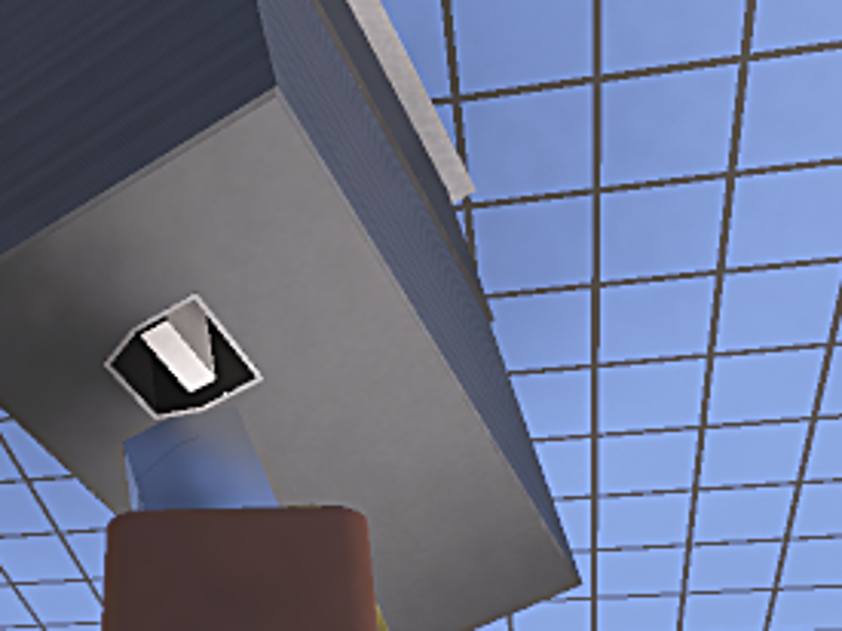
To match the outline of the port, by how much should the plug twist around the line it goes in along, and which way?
Anticlockwise, 30°.

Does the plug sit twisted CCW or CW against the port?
It sits twisted 30° CW.

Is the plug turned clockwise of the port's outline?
Yes.

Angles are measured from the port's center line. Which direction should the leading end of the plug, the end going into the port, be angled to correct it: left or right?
right

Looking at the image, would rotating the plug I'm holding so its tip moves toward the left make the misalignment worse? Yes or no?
Yes

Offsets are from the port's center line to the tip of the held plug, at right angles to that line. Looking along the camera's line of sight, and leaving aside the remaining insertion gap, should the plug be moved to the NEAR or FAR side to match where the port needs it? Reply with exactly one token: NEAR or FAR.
FAR

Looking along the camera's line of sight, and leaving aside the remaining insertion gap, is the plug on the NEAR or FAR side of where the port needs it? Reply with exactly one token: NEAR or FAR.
NEAR

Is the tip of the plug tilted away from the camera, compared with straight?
Yes

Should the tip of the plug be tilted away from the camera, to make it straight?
No

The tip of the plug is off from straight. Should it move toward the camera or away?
toward

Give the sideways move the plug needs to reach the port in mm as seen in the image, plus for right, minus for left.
+0.6 mm

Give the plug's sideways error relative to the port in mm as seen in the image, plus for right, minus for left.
-0.6 mm

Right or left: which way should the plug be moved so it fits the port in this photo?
right
